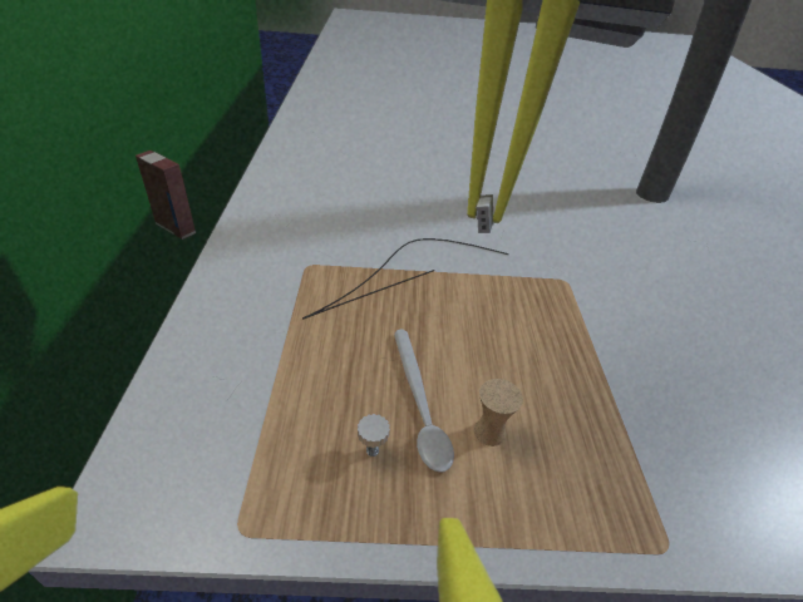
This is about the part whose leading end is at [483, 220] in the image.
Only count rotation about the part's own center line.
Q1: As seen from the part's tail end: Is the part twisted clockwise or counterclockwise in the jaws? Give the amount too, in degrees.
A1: clockwise, 14°
